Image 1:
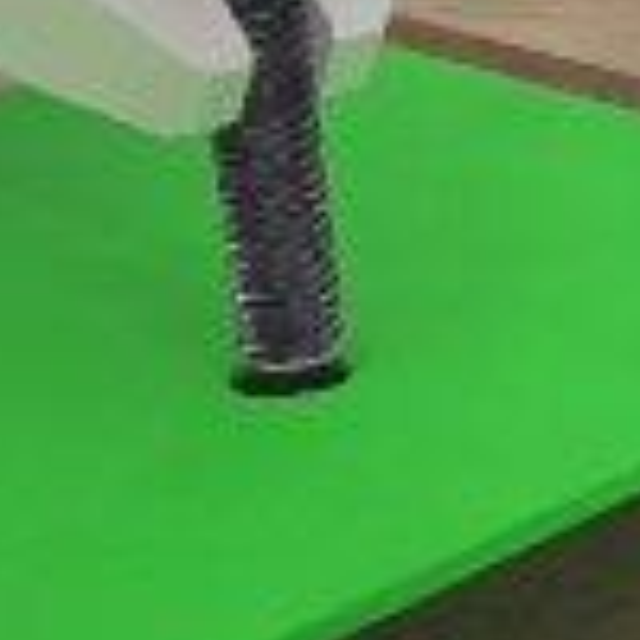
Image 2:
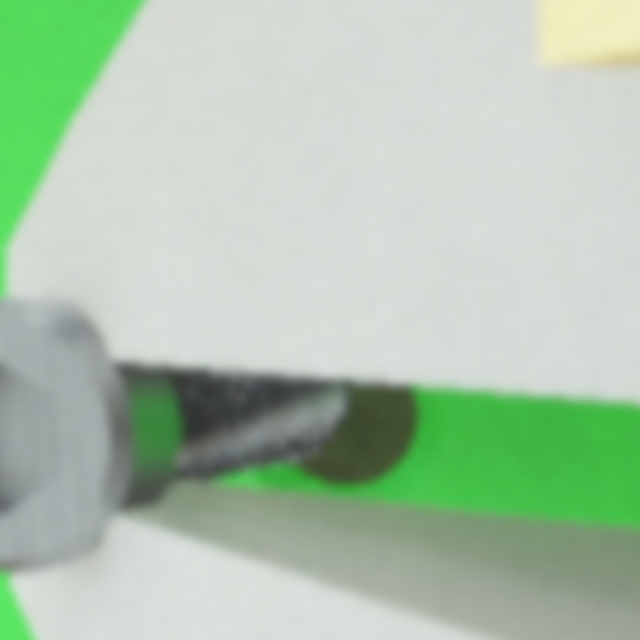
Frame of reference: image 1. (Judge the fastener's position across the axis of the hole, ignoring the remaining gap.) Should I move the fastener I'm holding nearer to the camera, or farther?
I should move it farther.

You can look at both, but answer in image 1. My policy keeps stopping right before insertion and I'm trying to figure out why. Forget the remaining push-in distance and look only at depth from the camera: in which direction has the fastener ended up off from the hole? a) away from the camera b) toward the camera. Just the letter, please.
b

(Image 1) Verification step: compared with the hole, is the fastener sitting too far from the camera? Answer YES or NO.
NO
